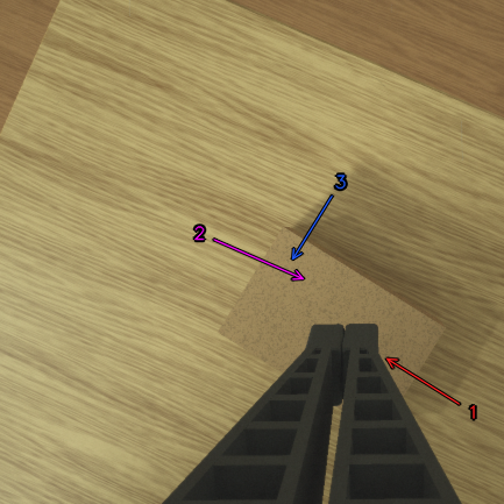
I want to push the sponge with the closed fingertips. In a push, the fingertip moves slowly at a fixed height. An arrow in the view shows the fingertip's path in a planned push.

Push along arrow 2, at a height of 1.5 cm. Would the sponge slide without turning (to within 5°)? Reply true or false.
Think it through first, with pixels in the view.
The push goes from (214, 239) to (302, 278).
In the view, it goes mostly right.
The center of mass is at (333, 325).
The push's line passes above the center of mass.
Pushing right, above the center of mass, turns it clockwise.
Answer: false
